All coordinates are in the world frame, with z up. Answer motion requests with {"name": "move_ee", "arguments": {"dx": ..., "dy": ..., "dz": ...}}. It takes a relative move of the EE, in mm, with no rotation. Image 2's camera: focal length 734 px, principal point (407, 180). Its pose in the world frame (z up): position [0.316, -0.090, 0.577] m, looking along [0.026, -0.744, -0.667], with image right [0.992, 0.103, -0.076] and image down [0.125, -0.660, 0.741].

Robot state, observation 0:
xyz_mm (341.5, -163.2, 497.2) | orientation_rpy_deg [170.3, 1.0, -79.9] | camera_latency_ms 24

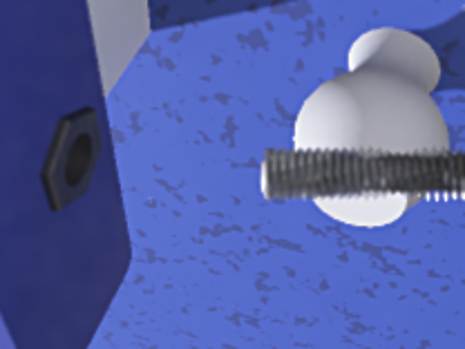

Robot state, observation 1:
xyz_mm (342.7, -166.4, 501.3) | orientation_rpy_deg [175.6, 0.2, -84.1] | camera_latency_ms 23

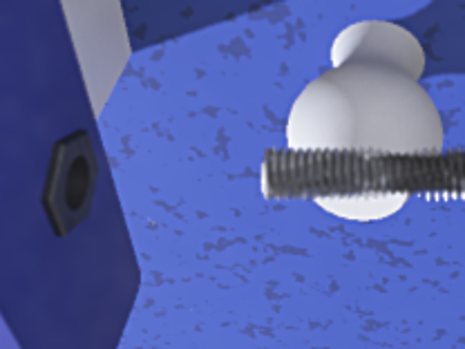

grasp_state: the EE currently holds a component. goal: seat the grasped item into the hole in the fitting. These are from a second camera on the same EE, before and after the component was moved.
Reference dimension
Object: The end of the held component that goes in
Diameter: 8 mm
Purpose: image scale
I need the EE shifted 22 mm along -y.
{"name": "move_ee", "arguments": {"dx": 0.0, "dy": -22.0, "dz": 0.0}}
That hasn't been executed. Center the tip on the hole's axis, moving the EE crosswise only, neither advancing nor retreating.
{"name": "move_ee", "arguments": {"dx": 0.0, "dy": -8.0, "dz": -0.3}}
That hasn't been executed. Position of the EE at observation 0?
(341.5, -163.2, 497.2)
